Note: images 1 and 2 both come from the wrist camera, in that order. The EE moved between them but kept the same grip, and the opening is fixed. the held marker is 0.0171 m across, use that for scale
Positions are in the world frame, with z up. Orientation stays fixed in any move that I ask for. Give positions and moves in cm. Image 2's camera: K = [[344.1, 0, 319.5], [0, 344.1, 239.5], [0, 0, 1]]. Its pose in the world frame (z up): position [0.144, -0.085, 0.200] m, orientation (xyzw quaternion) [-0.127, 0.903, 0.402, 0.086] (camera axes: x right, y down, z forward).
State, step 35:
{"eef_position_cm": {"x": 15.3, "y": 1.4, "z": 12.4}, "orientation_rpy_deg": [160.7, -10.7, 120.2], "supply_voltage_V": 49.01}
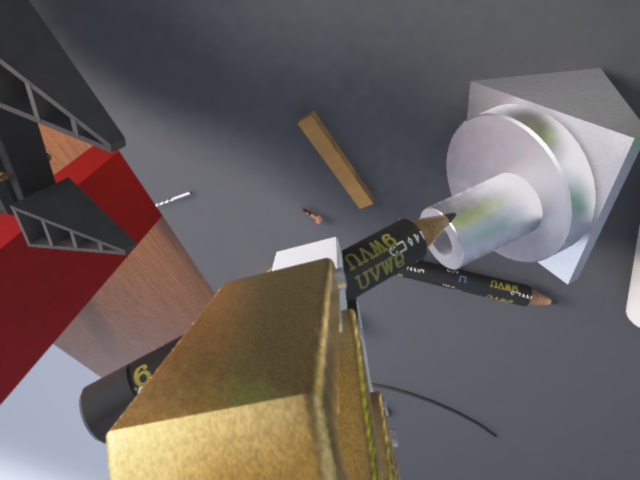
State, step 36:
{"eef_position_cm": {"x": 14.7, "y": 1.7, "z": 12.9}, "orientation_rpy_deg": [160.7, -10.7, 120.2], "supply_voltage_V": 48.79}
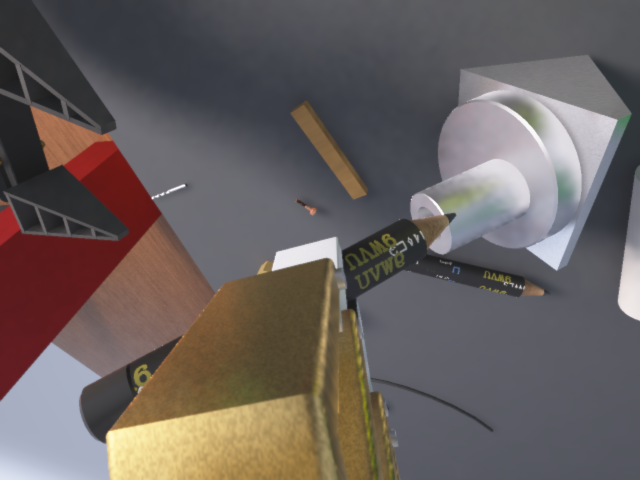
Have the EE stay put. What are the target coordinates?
{"x": 14.7, "y": 1.7, "z": 12.9}
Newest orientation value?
[160.7, -10.7, 120.2]
